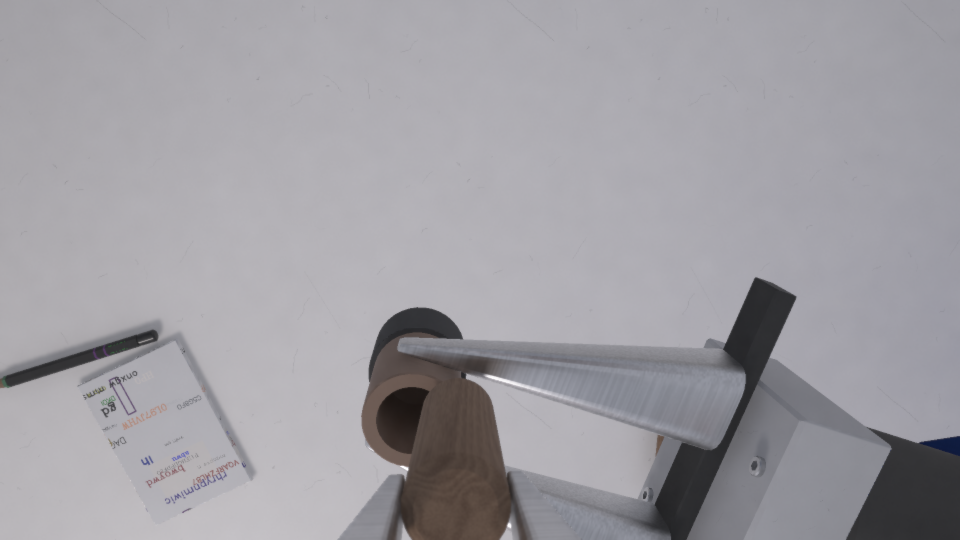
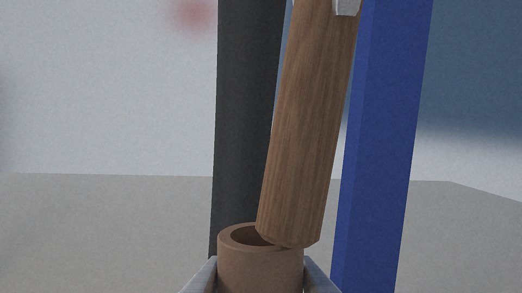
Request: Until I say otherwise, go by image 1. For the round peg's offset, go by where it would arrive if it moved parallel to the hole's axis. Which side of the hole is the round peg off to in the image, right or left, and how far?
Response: Right, 10.7 mm
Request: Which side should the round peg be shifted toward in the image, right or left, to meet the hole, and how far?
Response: Left, 10.7 mm
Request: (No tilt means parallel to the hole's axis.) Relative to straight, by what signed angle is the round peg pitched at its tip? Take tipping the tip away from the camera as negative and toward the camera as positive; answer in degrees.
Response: -10°
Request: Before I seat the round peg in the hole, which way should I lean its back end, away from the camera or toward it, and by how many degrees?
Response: Away from the camera, by 10 degrees.
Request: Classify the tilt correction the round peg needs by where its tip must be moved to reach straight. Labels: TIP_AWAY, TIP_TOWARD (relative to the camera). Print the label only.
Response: TIP_TOWARD
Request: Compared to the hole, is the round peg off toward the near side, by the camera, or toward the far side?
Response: Toward the near side, 3.5 mm.
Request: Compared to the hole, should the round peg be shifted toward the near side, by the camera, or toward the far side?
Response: Toward the far side, 3.5 mm.
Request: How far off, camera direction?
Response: 3.5 mm too close to the camera.
